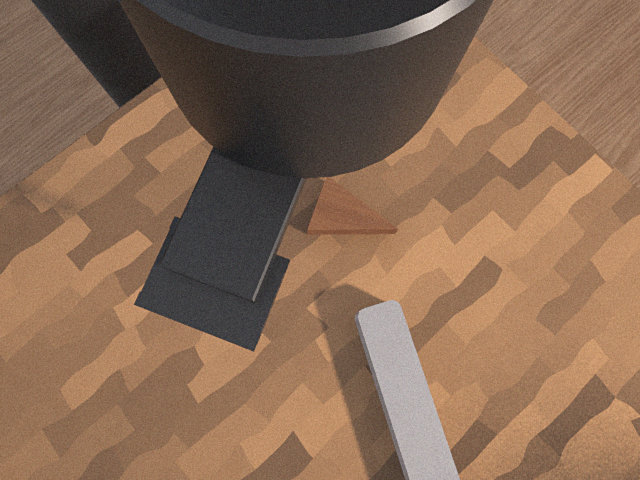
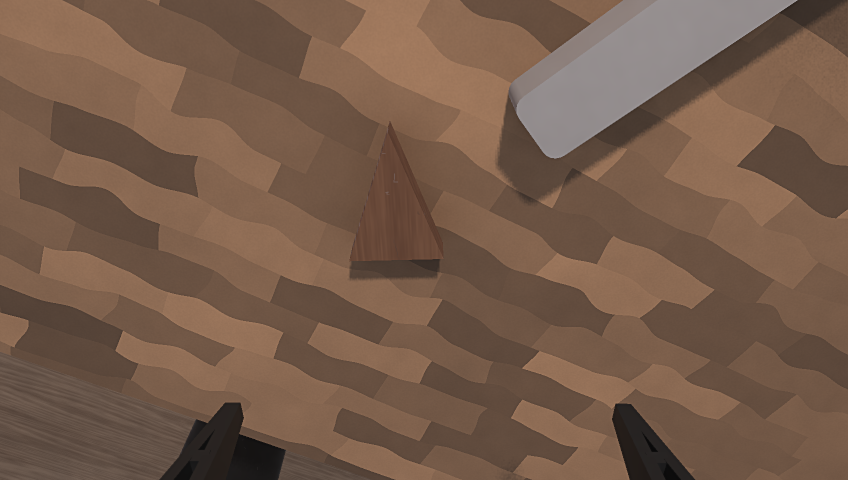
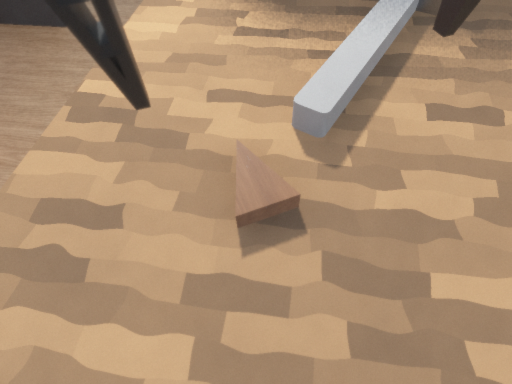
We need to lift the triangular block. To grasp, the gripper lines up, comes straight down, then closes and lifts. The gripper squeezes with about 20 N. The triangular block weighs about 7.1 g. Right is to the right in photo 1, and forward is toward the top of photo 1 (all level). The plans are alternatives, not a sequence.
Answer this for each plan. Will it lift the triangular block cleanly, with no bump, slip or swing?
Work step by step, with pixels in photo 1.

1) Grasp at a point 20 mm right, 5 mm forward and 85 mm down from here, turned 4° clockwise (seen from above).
Open fingertips: [308, 289] and [374, 146]
Their height above the table: 5 mm
Way in: clear.
The fingers overlap it by 8 mm from their tips.
Width at the pads: 27 mm
Once gripped, the pads press on it about 20° from head-on.
Weight: about 7.1 g
Center of mass: [343, 213], 1 mm horizontally from the middle of where it's gripped
The pads can hold that.
Answer: Yes.

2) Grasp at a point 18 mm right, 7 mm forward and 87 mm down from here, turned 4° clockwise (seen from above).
Open fingertips: [305, 287] and [370, 145]
Their height above the table: 3 mm
Way in: clear.
The fingers overlap it by 10 mm from their tips.
Width at the pads: 28 mm
Once gripped, the pads press on it about 20° from head-on.
Weight: about 7.1 g
Center of mass: [343, 213], 3 mm horizontally from the middle of where it's gripped
The pads can hold that.
Answer: Yes.
